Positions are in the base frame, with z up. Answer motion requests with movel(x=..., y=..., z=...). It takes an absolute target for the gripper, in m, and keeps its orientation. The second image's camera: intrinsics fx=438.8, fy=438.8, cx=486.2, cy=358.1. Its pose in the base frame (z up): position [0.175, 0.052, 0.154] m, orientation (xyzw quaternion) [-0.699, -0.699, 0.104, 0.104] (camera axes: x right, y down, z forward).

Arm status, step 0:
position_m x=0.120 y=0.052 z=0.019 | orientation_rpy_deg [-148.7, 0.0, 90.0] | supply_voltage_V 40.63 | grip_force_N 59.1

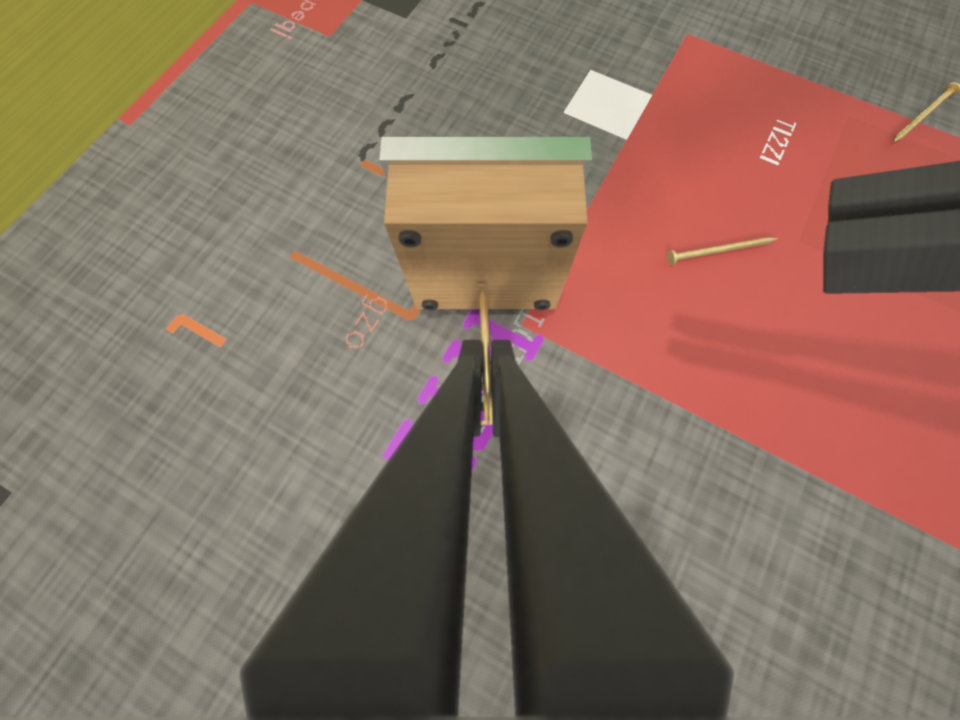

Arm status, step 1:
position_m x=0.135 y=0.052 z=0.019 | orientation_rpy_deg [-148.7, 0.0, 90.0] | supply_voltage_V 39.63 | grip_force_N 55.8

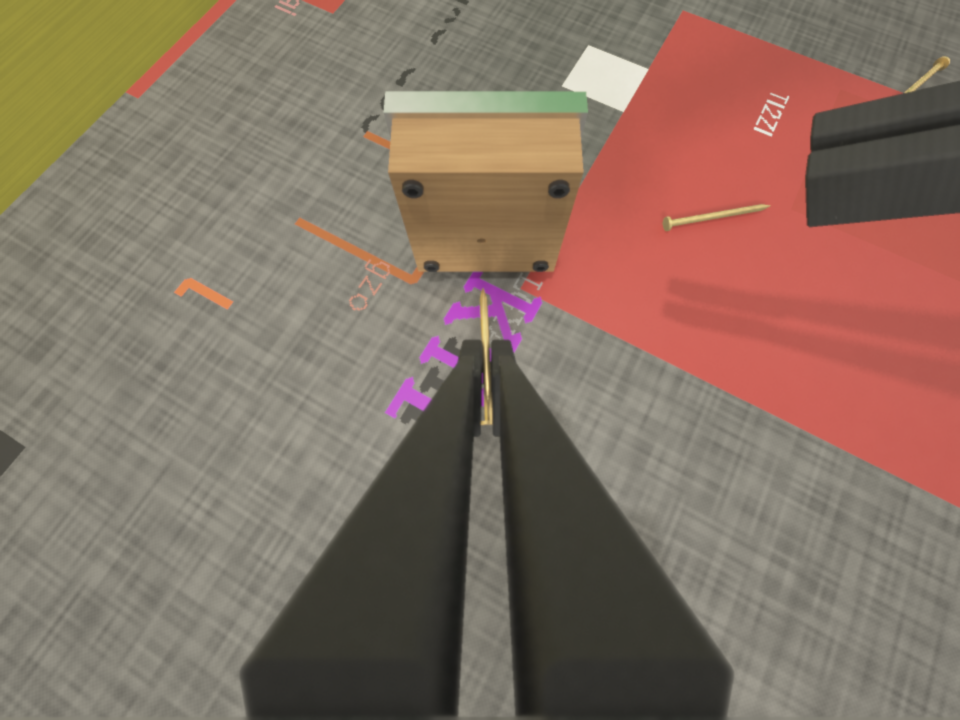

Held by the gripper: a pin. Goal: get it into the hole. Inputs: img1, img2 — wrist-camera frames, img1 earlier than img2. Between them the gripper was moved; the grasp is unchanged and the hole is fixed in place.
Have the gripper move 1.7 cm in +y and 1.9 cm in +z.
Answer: movel(x=0.135, y=0.069, z=0.038)
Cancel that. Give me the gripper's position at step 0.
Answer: x=0.120 y=0.052 z=0.019
